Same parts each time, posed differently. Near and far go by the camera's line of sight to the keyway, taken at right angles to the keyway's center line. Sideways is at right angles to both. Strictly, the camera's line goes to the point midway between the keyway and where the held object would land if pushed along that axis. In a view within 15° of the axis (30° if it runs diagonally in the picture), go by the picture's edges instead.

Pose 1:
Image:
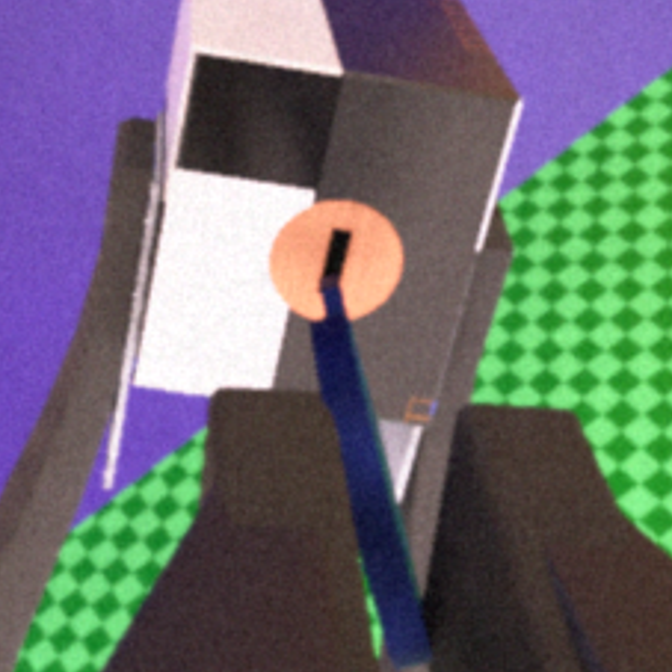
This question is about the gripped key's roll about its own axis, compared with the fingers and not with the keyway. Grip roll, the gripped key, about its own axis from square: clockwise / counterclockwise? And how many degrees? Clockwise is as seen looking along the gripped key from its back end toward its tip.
Counterclockwise, 20 deg

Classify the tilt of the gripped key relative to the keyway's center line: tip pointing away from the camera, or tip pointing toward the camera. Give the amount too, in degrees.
0 deg
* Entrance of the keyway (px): (334, 262)

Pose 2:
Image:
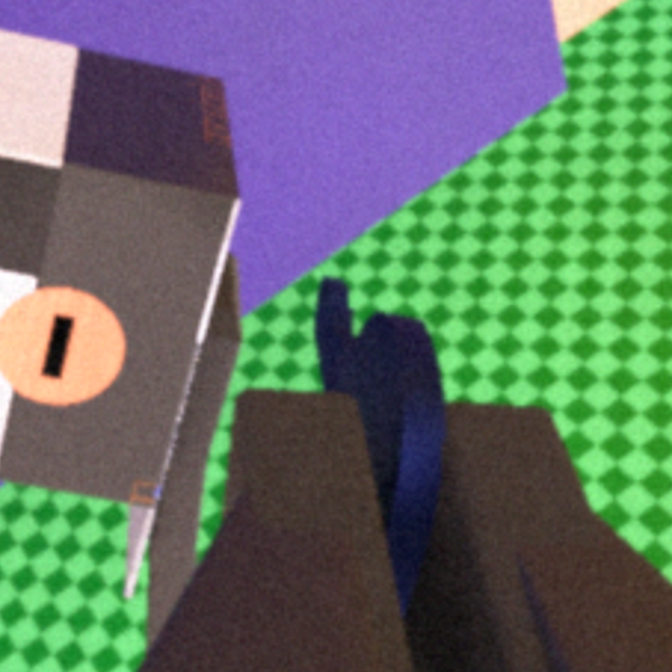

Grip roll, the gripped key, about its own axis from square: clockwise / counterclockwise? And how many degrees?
Clockwise, 8 deg

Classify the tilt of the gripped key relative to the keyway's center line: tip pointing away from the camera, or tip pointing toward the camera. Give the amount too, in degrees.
0 deg
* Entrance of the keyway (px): (57, 346)

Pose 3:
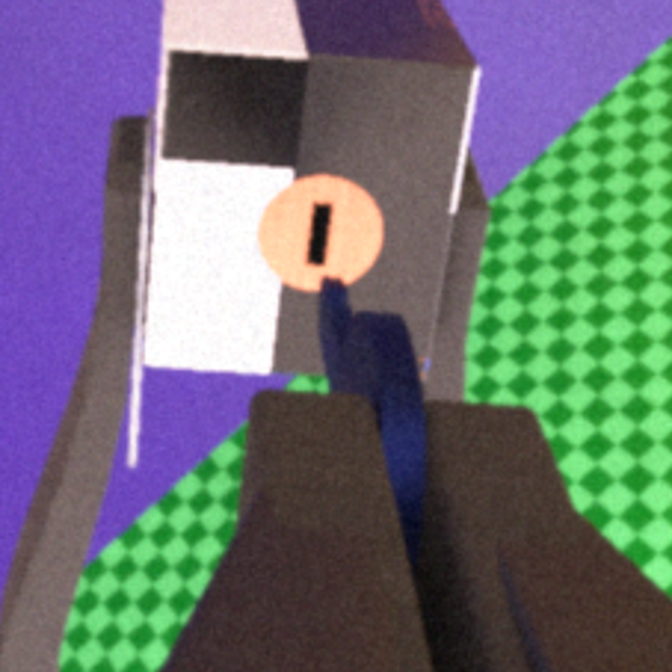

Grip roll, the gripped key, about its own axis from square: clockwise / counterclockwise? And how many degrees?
0 deg

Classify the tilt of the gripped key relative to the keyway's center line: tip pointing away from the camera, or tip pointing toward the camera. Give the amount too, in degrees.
0 deg
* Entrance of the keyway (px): (319, 234)

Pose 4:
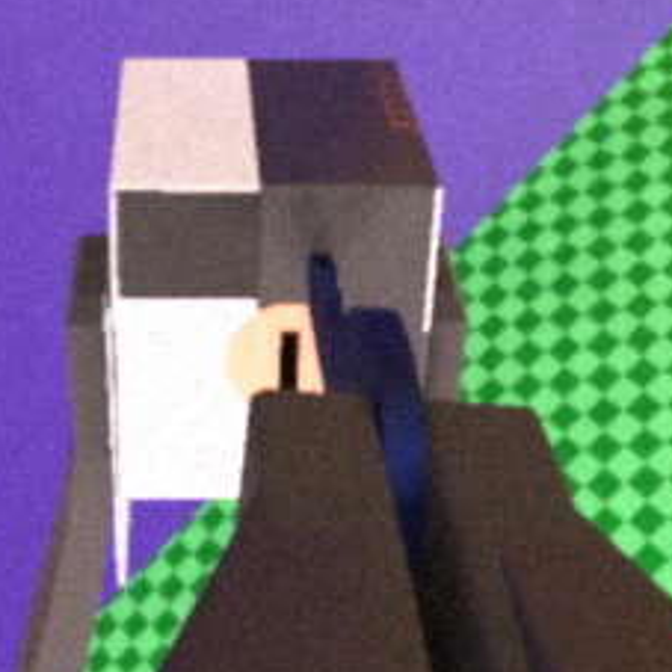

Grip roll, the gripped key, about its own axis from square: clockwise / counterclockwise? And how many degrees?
0 deg

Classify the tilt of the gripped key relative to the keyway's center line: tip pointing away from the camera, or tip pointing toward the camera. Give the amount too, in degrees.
Toward, 2 deg
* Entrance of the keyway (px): (289, 361)

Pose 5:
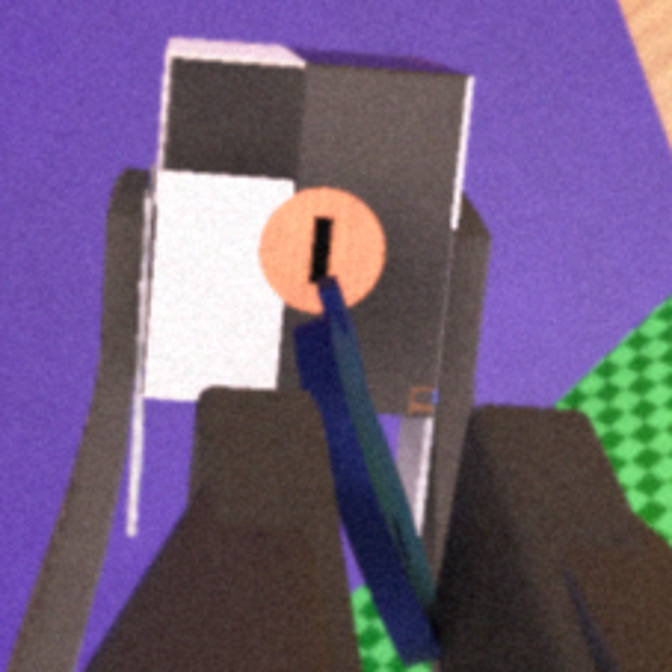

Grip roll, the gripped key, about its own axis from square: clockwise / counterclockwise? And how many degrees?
Counterclockwise, 26 deg

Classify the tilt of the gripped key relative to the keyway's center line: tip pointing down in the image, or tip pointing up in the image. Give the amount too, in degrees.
Up, 15 deg
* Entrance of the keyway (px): (321, 250)

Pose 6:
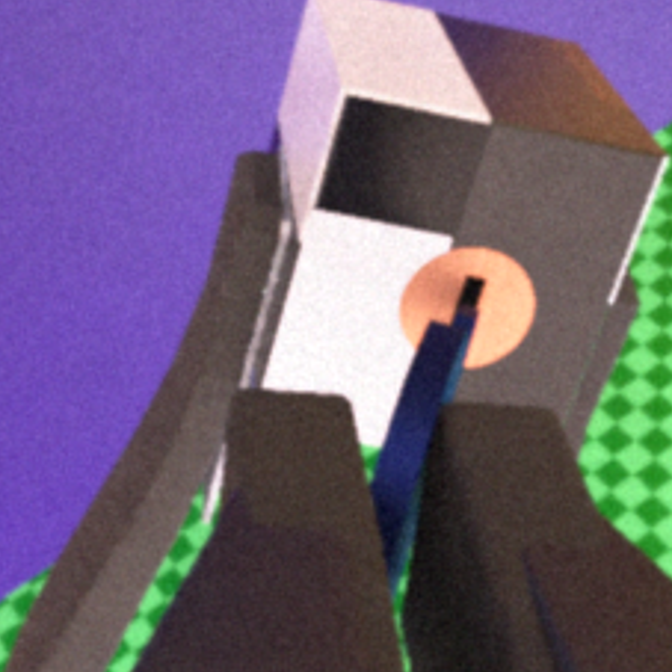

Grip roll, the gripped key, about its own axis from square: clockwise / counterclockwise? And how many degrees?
Clockwise, 5 deg

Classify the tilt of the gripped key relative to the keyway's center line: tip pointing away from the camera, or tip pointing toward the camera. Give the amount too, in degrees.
Away, 11 deg
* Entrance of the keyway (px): (465, 308)
